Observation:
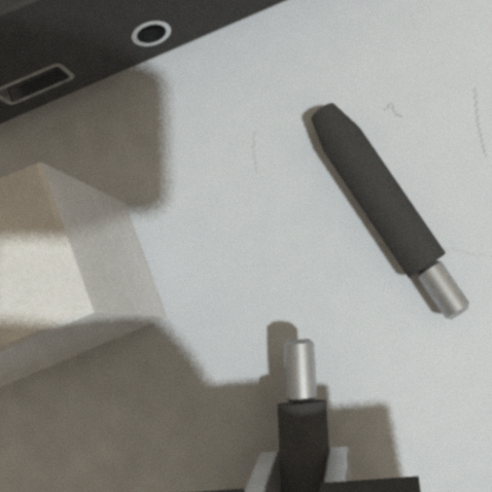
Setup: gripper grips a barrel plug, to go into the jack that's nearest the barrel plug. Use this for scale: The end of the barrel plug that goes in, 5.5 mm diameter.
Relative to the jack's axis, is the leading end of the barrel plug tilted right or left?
right
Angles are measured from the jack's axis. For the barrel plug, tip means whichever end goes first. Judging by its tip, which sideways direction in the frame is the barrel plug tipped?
Right
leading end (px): (298,339)
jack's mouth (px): (151,33)
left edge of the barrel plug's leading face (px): (288,340)
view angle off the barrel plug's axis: 88 degrees
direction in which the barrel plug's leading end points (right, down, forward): [-0.07, -0.98, 0.18]
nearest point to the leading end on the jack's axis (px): (287,345)
